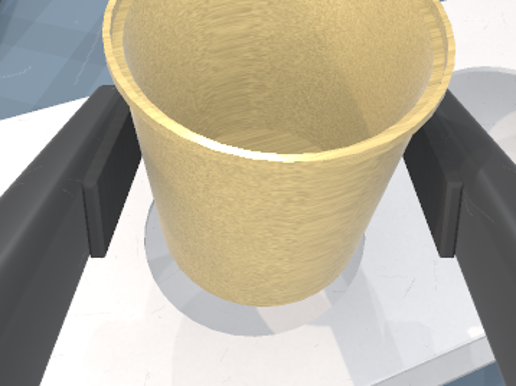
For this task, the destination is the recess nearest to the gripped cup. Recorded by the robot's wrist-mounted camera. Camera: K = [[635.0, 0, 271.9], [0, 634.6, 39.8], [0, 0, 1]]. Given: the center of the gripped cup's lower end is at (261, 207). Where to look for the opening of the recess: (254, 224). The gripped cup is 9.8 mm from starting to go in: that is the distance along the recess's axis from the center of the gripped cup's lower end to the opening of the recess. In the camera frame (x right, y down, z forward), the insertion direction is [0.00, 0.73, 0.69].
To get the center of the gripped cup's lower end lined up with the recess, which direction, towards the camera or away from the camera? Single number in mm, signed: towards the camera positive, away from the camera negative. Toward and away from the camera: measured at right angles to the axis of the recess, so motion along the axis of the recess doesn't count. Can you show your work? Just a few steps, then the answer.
Leading end at (261, 207), recess at (254, 224)
Gap along the axis ≈ 9.8 mm
Pushed straight in, it lands at (262, 233)
Its miss has a component of 9.2 px towards the camera
Scale that way ≈ 4.32 px/mm
Offset = 9.2 / 4.32 = 2.1 mm
Answer: -2.1

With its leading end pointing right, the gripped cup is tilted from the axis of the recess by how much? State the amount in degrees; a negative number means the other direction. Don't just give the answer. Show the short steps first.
Leading end at (261, 207)
30 mm back along its center line: (271, 108)
If it were straight, that would be at (259, 108)
The difference has a component of 12.0 px right
At about 6.08 px/mm, that's 12.0 / 6.08 = 2.0 mm
Its back end leans asin(2.0 / 30) = 4° that way, so its leading end points left
Answer: -4

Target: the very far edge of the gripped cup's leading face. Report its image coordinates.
(259, 128)

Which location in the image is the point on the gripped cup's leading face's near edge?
(265, 306)

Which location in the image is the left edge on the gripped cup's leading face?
(161, 207)

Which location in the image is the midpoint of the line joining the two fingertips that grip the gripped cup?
(272, 112)

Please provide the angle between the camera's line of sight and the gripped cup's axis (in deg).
32

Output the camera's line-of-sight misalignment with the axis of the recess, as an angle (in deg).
30

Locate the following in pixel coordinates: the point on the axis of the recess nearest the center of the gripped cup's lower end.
(254, 198)

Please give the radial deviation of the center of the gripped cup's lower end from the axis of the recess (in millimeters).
2.6

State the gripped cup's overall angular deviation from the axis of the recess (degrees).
4
